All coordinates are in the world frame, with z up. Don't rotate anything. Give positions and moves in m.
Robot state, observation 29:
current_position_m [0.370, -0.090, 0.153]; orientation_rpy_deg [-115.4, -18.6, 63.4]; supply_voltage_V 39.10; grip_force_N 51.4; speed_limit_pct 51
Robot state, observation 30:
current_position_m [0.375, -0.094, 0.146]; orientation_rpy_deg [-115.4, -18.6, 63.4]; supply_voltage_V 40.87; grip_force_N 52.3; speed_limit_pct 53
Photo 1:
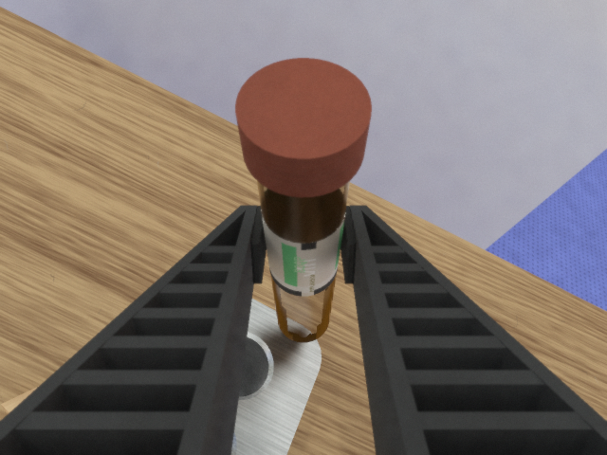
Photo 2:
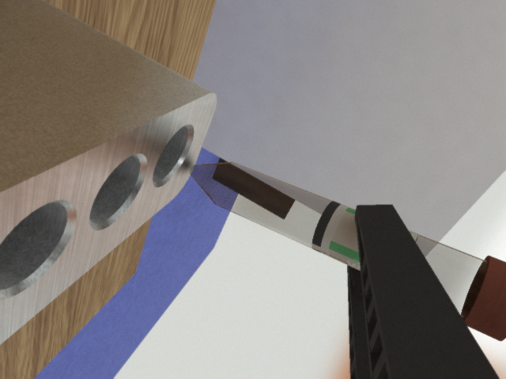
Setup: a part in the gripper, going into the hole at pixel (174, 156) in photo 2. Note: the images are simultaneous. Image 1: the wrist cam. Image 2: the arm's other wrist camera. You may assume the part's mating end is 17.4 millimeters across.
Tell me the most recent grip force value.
52.3 N
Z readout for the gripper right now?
0.146 m
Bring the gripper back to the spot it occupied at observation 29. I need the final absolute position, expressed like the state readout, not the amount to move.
[0.370, -0.090, 0.153]
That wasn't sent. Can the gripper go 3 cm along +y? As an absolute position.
[0.375, -0.064, 0.146]
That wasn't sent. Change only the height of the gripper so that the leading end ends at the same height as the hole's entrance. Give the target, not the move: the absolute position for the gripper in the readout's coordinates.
[0.375, -0.094, 0.145]
